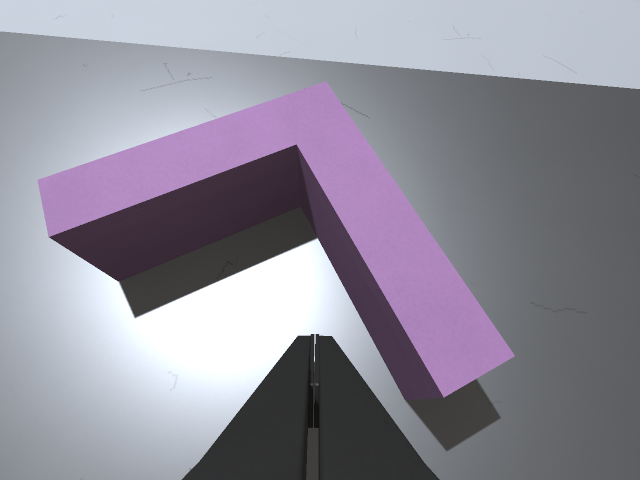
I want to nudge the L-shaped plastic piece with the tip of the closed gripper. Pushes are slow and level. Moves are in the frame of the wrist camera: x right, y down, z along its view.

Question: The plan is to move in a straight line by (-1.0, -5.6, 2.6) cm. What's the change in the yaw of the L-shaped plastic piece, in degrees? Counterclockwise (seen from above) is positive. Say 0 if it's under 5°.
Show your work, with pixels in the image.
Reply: The push goes from (314, 351) to (284, 157).
In the image, it goes mostly up.
The center of mass is at (289, 218). Projected to the push's height, it's at (290, 227).
The push's line passes through the center of mass.
Pushing up, through the center of mass, slides it with almost no turn.
Answer: 0
